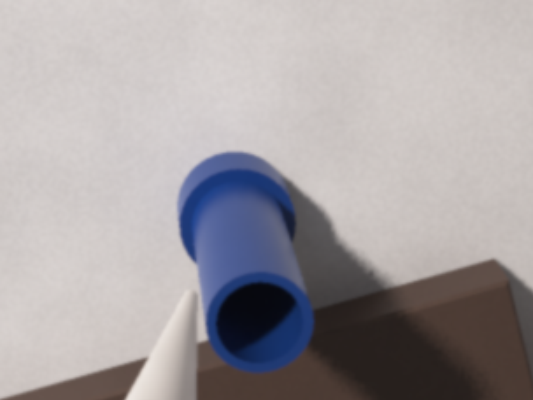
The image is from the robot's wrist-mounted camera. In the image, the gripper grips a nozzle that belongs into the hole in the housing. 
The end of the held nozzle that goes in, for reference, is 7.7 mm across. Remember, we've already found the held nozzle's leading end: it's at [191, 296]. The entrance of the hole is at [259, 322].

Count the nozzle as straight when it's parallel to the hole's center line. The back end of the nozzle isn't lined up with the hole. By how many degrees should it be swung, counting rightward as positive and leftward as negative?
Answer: +6°
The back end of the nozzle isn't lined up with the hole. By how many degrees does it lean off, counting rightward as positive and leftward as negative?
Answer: -6°
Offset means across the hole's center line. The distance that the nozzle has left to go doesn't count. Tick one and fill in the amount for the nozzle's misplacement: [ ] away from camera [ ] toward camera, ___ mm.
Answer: Toward camera, 18.5 mm
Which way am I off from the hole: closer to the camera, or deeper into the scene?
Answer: Closer to the camera.
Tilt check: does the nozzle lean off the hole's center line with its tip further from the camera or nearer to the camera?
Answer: further
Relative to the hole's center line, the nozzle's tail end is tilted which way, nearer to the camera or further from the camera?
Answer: nearer
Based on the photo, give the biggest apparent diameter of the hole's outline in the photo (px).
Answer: 87 px
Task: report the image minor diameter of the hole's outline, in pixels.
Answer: 80 px
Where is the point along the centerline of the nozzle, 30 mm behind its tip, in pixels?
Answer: [165, 390]
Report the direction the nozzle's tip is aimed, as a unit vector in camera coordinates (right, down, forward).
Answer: [0.15, -0.30, 0.94]
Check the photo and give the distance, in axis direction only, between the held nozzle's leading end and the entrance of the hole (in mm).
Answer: 36.2 mm
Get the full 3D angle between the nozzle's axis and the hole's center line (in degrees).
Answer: 7°
